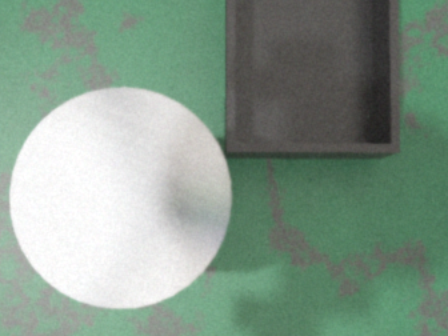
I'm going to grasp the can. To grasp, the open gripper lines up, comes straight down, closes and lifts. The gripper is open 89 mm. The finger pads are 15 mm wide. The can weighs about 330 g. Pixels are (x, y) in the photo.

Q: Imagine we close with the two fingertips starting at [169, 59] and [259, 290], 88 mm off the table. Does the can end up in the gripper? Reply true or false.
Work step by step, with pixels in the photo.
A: Way in: clear.
The fingers overlap it by 34 mm from their tips.
They meet a corner or a slope.
That's too steep for friction to hold.
Answer: false
